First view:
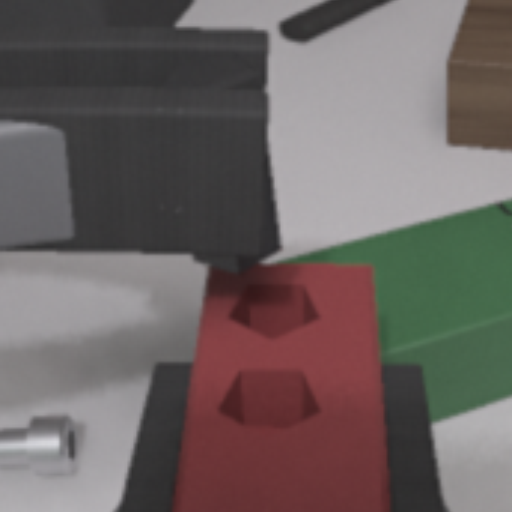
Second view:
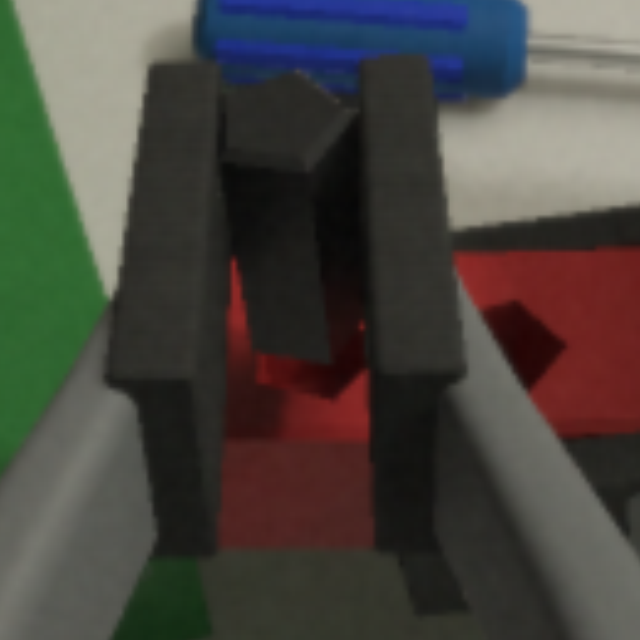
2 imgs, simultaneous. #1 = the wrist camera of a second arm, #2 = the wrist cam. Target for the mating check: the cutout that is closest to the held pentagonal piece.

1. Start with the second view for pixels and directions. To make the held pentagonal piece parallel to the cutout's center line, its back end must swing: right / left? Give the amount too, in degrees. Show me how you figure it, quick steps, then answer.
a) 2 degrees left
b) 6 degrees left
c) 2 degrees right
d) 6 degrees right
Leading end at [306, 320]
20 mm back along its center line: [286, 178]
If it were straight, that would be at [293, 164]
The difference has a component of 7.4 px left
At about 11.46 px/mm, that's 7.4 / 11.46 = 0.6 mm
Its back end leans asin(0.6 / 20) = 2° that way, so its leading end points right
=> c
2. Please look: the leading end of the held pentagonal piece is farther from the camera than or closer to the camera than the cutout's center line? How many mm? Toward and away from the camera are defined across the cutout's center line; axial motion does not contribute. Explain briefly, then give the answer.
The second view: leading end at [306, 320], cutout at [314, 351]
The first view: leading end at [238, 252], cutout at [274, 308]
Let g be the gap along the axis, d the offset away from the second view's camera, and s the offset to the right in the second view
s ≈ -0.6 mm
In the second view it looks 3.0 mm out along the axis: 0.67 g + 0.74 d = 3.0
In the first view it looks -4.8 mm across the axis (right is positive): 1.0 d + 0.04 s = -4.8
Solving: g = 9.8 mm, d = -4.8 mm
=> closer, 4.8 mm
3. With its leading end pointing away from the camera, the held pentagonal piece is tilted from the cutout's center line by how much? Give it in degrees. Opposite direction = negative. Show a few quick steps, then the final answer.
Leading end at [306, 320]
20 mm back along its center line: [286, 178]
If it were straight, that would be at [293, 164]
The difference has a component of 13.1 px closer to the camera
At about 7.57 px/mm, that's 13.1 / 7.57 = 1.7 mm
Its back end leans asin(1.7 / 20) = 5° that way, so its leading end points farther from the camera
=> 5
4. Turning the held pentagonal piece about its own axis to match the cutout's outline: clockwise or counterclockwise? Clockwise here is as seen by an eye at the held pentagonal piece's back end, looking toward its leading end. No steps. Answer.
clockwise
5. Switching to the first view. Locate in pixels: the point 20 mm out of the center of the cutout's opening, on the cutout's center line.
[270, 191]
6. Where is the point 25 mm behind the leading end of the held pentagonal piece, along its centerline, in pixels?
[212, 89]
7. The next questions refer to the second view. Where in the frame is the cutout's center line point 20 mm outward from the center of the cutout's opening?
[303, 209]
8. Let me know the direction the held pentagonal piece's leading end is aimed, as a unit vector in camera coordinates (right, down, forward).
[0.06, 0.74, 0.67]
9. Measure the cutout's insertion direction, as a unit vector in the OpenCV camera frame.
[0.04, 0.80, 0.60]
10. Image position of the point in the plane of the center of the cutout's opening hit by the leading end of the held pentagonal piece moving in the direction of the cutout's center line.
[311, 386]
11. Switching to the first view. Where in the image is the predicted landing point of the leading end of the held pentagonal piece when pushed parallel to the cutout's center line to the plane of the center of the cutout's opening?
[241, 307]
